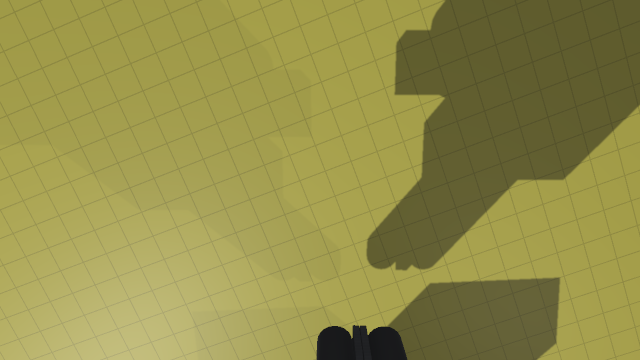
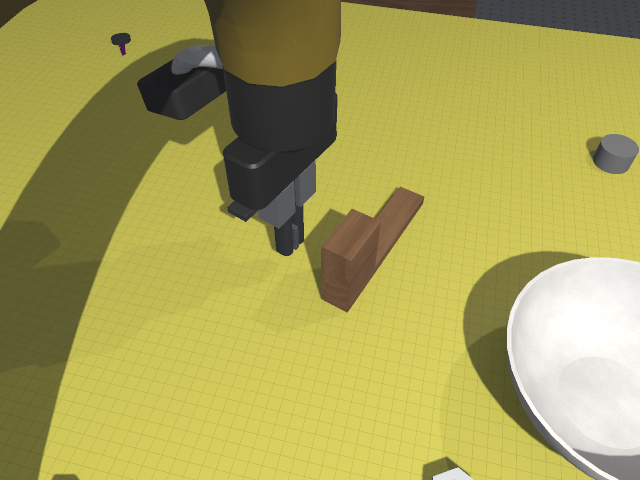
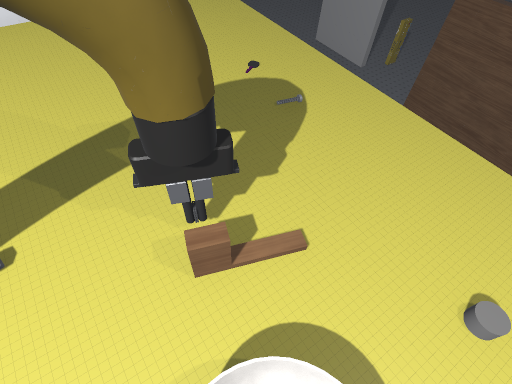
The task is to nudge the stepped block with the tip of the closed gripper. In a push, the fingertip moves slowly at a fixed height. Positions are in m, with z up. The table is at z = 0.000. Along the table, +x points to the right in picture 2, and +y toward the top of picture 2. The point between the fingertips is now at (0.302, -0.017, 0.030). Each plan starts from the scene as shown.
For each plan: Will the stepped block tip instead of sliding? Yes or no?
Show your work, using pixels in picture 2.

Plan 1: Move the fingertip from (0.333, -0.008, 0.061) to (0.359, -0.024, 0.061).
Center of mass: (359, 252)
Path: (327, 212) to (357, 226)
The push is 0.061 m up, and the edge of the base is 0.013 m past the center of mass.
Tipping takes table friction over about 0.2, and most tables have more.
Answer: Yes

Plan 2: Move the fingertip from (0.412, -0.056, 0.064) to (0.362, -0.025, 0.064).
Center of mass: (359, 252)
Path: (428, 255) to (362, 226)
The push is 0.064 m up, and the edge of the base is 0.013 m past the center of mass.
Tipping takes table friction over about 0.2, and most tables have more.
Answer: Yes
